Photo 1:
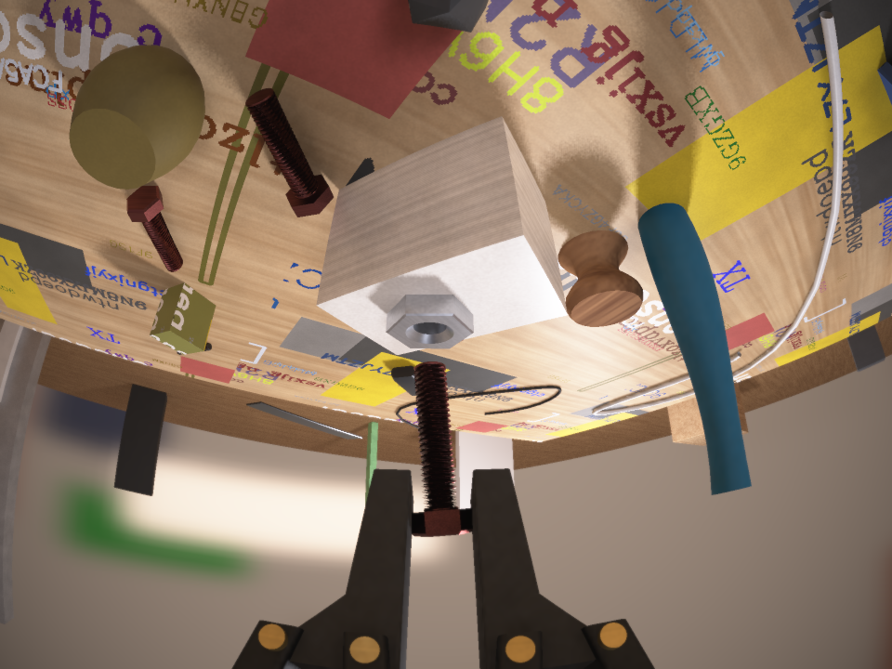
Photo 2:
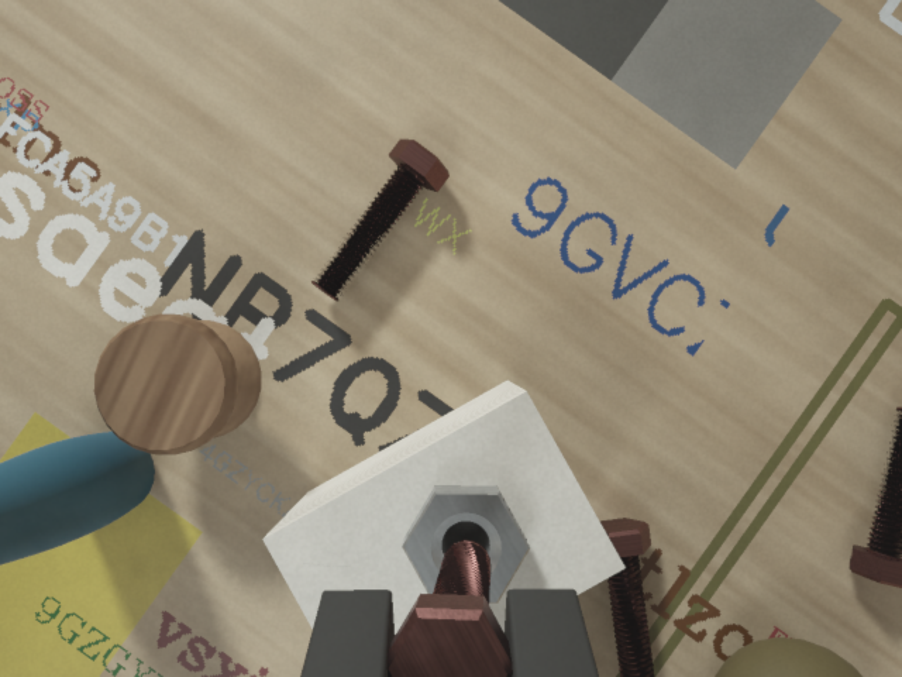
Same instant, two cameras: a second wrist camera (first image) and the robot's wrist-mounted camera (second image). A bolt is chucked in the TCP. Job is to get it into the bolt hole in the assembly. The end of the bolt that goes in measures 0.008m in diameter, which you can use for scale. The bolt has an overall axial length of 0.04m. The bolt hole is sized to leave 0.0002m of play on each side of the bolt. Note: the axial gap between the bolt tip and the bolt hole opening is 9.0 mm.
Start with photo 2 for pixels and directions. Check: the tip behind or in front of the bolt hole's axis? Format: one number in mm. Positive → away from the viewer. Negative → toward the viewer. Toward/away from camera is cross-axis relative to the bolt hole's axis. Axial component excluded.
0.1
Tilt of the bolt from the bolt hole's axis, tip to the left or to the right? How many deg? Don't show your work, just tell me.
4 deg right
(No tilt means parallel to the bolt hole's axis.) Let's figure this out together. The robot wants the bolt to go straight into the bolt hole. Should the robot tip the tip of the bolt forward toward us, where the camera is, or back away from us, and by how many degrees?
Forward toward us, 2 degrees.
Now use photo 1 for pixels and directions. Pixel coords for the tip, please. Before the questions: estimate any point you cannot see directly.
[429, 366]
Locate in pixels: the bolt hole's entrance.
[429, 333]
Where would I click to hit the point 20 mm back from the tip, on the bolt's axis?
[436, 448]
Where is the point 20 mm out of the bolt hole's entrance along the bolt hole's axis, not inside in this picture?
[429, 410]
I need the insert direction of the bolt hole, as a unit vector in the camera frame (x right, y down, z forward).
[0.00, -0.90, 0.44]
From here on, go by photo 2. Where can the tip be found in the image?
[467, 564]
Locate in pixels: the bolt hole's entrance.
[466, 548]
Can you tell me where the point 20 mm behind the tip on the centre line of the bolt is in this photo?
[459, 607]
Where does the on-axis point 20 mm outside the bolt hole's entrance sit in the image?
[469, 587]
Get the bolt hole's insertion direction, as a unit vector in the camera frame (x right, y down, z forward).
[0.00, 0.01, 1.00]
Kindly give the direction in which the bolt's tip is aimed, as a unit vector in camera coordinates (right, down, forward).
[0.07, 0.03, 1.00]
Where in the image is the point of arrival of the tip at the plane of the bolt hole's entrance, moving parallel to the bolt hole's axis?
[465, 548]
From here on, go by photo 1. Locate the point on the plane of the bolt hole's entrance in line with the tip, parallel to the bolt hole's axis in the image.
[430, 333]
